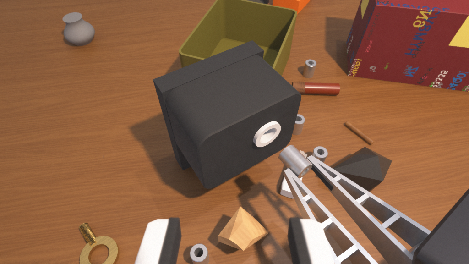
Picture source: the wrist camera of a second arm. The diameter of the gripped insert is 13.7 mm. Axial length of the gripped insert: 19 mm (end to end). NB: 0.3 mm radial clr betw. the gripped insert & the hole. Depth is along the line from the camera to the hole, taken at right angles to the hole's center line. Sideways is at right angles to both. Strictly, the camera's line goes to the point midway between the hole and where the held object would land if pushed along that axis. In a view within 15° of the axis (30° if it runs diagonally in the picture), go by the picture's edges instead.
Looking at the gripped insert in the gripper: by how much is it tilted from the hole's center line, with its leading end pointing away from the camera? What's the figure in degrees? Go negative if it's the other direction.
-2
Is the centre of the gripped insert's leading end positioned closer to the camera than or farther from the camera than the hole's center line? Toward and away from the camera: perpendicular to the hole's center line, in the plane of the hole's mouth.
closer
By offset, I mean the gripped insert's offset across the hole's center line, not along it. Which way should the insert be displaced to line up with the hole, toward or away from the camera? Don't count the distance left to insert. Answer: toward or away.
away
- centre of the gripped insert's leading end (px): x=286, y=152
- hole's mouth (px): x=268, y=135
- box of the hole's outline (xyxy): [260, 128, 276, 142]
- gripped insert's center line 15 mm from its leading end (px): x=300, y=167
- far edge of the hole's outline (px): x=271, y=138
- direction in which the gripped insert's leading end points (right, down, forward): [-0.58, -0.65, 0.49]
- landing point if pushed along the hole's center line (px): x=267, y=131
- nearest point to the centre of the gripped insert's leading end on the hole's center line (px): x=286, y=155
